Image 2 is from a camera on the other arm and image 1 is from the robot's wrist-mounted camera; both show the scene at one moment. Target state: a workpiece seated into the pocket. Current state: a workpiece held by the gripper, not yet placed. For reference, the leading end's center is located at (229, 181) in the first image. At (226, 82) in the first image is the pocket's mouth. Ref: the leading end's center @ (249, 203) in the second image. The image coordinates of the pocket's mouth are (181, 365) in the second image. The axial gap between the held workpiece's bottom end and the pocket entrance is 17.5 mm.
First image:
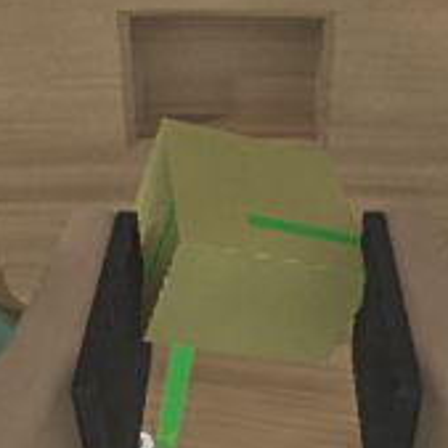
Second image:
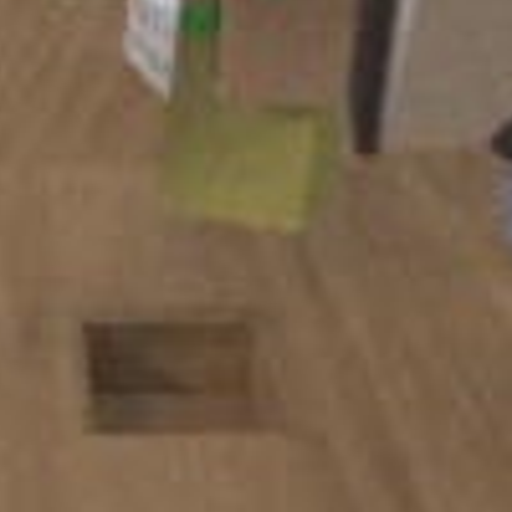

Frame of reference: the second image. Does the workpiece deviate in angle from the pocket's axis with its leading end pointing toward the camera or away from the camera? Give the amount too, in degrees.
10° toward
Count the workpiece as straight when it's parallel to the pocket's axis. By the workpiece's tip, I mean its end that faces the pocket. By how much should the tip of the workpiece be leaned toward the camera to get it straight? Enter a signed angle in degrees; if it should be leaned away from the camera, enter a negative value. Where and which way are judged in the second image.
-10°
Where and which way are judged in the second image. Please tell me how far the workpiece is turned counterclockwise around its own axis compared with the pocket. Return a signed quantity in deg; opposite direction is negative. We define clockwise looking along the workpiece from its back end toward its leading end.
-19
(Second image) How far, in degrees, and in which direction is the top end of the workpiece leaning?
4° to the right
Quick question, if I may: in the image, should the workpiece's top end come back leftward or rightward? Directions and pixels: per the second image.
It should come back 4° leftward.
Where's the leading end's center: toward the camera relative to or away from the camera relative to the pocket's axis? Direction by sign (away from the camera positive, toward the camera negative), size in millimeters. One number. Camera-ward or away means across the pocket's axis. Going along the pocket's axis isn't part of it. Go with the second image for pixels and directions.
1.8
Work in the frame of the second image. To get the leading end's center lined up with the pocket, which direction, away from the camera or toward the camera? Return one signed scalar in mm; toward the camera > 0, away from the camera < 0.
1.8
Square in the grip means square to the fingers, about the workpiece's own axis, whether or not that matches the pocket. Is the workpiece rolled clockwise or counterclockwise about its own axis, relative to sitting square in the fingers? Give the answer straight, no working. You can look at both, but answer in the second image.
clockwise
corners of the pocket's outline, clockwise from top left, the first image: (127, 19), (325, 20), (318, 144), (135, 143)
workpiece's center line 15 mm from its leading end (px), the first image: (247, 257)
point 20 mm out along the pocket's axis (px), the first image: (219, 146)
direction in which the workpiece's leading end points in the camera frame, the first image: [-0.16, -0.70, 0.69]
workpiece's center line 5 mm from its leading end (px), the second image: (255, 153)
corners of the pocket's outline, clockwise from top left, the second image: (82, 311), (255, 310), (291, 425), (96, 428)
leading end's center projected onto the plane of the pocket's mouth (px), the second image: (239, 360)
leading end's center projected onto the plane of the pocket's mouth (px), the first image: (233, 122)
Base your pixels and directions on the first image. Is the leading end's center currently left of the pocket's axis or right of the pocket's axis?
right
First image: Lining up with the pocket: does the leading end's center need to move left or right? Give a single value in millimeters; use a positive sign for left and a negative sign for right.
1.5
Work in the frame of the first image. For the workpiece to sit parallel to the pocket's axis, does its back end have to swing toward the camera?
yes
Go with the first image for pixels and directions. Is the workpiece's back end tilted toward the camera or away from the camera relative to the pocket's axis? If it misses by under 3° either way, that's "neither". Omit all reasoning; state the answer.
away
